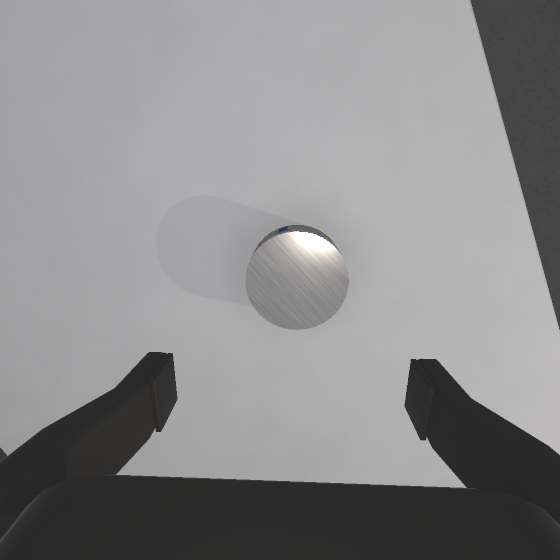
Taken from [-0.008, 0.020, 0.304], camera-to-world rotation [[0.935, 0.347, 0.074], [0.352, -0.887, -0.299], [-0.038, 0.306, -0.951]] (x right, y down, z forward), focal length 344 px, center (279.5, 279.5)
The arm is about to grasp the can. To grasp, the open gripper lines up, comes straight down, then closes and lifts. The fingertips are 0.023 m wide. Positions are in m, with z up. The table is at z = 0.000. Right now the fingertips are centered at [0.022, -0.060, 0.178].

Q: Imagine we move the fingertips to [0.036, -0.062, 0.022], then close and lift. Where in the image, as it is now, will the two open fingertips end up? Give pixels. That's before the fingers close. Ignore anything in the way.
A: [249, 281] and [363, 283]

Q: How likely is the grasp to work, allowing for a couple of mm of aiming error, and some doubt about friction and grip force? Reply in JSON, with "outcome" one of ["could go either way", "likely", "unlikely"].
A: {"outcome": "could go either way"}
